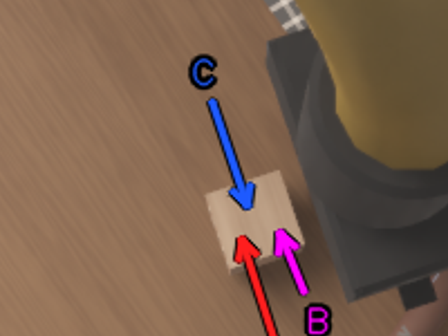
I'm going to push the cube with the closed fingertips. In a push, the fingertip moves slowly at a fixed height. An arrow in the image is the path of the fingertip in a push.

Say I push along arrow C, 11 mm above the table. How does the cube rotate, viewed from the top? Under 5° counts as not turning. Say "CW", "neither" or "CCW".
neither
